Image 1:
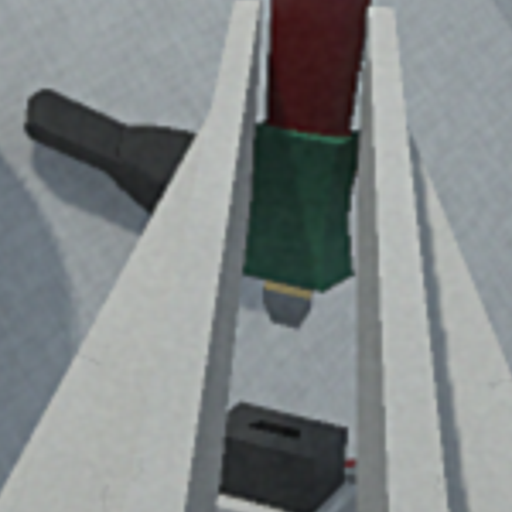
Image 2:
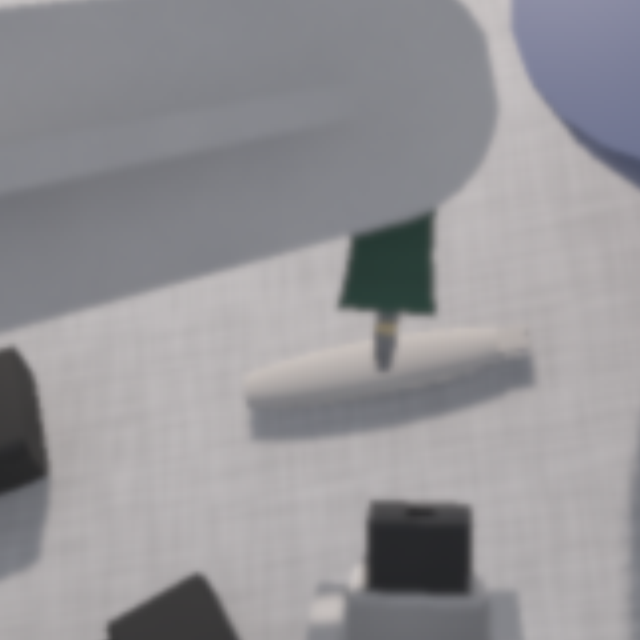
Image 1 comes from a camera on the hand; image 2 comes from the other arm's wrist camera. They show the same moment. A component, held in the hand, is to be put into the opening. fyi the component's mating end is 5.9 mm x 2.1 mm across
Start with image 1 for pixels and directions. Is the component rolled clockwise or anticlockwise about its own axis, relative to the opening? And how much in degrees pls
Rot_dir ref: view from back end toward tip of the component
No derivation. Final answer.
Clockwise, 1°
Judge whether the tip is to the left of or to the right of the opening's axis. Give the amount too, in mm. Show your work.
Tip at (287,325), opening at (276,429)
Gap along the axis ≈ 13.9 mm
Pushed straight in, it lands at (277,445)
Its miss has a component of 2.1 px to the right
Scale that way ≈ 8.75 px/mm
Offset = 2.1 / 8.75 = 0.2 mm
Answer: Right, 0.2 mm
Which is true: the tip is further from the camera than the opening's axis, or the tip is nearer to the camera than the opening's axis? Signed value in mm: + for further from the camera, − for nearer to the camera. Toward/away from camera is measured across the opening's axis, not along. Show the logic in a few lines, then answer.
Image 1: tip at (287,325), opening at (276,429)
Image 2: tip at (383,370), opening at (420,511)
Let g be the gap along the axis, d the offset away from image 1's camera, and s the offset to the right in image 1
s ≈ 0.2 mm
In image 1 it looks 11.1 mm out along the axis: 0.92 g + 0.38 d = 11.1
In image 2 it looks -4.1 mm across the axis (right is positive): 0.93 d + 0.37 s = -4.1
Solving: g = 13.9 mm, d = -4.5 mm
Answer: -4.5
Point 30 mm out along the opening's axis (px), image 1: (297,173)
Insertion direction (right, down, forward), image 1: [-0.08, 1.00, 0.05]
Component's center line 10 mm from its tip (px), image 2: (391,266)
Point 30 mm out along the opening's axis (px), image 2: (432,204)
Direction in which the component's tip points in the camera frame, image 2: [-0.08, 0.99, 0.08]
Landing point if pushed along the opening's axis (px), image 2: (378,513)
